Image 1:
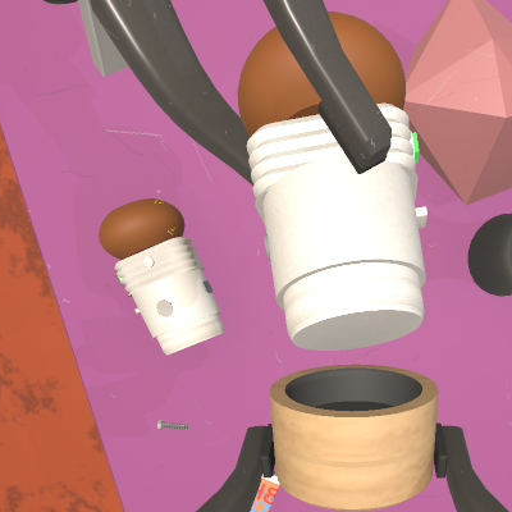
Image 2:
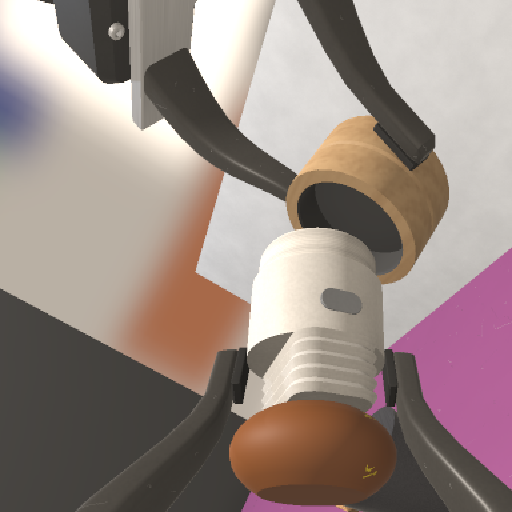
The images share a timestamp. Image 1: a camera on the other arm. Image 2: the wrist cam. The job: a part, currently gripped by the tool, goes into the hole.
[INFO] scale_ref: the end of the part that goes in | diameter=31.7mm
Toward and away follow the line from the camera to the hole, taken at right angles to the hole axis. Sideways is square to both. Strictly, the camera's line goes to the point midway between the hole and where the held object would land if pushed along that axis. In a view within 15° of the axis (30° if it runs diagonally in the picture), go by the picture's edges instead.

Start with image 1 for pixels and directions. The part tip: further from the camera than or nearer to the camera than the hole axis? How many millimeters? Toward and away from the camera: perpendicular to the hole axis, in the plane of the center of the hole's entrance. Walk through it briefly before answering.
Image 1: leading end at [357, 332], hole at [353, 386]
Image 2: leading end at [318, 264], hole at [348, 232]
Let g be the gap along the axis, d the offset away from image 1's camera, and s the offset to the right in image 1
s ≈ 1.0 mm
In image 1 it looks 12.4 mm out along the axis: 0.95 g + 0.31 d = 12.4
In image 2 it looks -1.9 mm across the axis (right is positive): 1.0 d + 0.01 s = -1.9
Solving: g = 13.7 mm, d = -1.9 mm
Answer: 1.9 mm nearer
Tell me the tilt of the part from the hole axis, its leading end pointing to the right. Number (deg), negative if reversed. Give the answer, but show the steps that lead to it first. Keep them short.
Leading end at [357, 332]
30 mm back along its center line: [338, 205]
If it were straight, that would be at [356, 184]
The difference has a component of 19.2 px to the left
At about 4.58 px/mm, that's 19.2 / 4.58 = 4.2 mm
Its tail end leans asin(4.2 / 30) = 8° that way, so its leading end points to the right
Answer: 8
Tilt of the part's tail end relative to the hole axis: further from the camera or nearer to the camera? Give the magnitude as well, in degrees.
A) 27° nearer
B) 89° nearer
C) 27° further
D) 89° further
C
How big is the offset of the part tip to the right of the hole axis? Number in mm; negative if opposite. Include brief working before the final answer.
Leading end at [357, 332], hole at [353, 386]
Gap along the axis ≈ 13.7 mm
Pushed straight in, it lands at [357, 389]
Its miss has a component of 4.0 px to the right
Scale that way ≈ 4.08 px/mm
Offset = 4.0 / 4.08 = 1.0 mm
Answer: 1.0
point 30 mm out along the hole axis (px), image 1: [352, 255]
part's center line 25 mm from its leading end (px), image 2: [315, 344]
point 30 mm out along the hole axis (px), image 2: [294, 311]
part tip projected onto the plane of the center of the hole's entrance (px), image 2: [341, 230]
